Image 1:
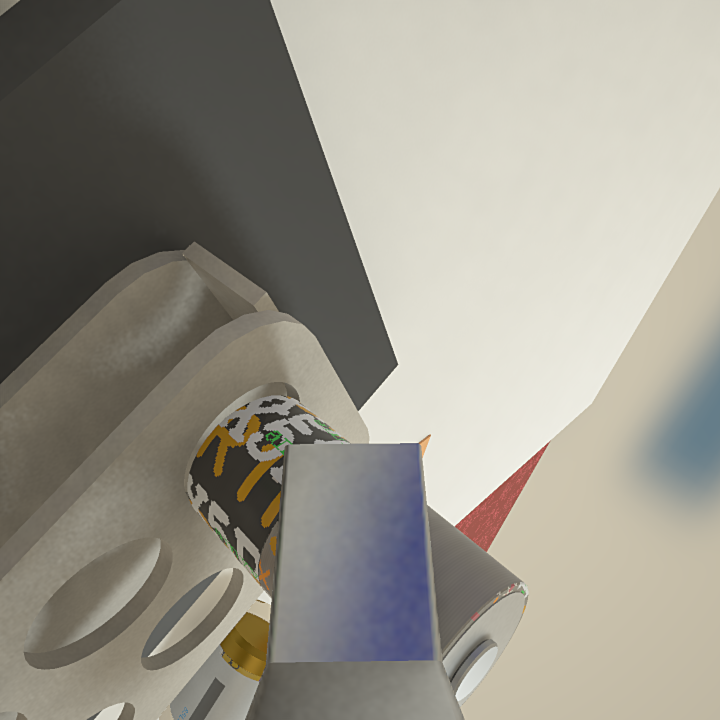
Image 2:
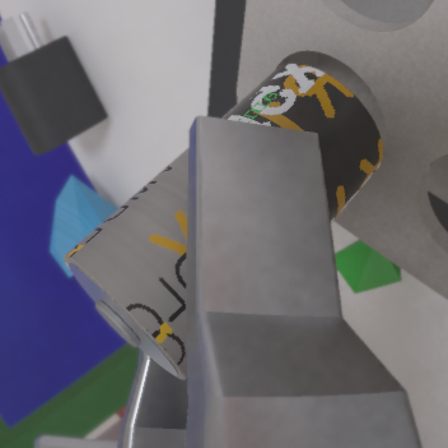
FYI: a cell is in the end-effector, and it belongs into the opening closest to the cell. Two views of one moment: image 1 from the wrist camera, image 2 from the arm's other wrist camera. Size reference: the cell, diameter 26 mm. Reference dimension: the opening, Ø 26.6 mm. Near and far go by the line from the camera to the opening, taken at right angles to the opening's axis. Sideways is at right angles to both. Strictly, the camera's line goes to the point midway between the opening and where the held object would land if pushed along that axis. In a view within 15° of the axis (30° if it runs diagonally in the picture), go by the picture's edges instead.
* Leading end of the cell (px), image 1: [252, 458]
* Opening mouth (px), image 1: [246, 444]
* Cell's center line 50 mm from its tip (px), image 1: [469, 666]
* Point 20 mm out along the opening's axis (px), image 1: [325, 514]
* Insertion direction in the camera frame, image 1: [-0.74, -0.52, 0.44]
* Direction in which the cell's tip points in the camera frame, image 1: [-0.67, -0.45, 0.59]
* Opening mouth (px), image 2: [325, 116]
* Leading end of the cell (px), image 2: [324, 121]
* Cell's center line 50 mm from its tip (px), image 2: [121, 321]
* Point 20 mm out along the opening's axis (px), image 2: [254, 173]
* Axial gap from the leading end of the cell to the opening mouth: 2.2 mm
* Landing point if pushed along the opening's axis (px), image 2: [331, 115]
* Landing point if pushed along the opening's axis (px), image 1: [244, 450]

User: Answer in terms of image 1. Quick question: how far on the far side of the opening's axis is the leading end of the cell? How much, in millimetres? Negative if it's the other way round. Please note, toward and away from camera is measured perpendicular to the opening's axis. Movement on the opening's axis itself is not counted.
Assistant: 0.8

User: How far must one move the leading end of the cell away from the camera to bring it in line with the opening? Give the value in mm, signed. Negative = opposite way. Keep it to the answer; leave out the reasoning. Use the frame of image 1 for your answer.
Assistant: -0.8

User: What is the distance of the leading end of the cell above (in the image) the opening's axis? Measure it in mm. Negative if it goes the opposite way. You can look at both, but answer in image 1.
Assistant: -1.1

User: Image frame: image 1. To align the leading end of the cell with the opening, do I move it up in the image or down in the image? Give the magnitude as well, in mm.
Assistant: Up, 1.1 mm

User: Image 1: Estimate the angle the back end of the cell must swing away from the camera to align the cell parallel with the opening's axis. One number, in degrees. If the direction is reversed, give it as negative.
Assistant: 10

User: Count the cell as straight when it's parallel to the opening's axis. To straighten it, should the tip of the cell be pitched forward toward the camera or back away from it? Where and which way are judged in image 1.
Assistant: The tip should be pitched forward toward the camera.
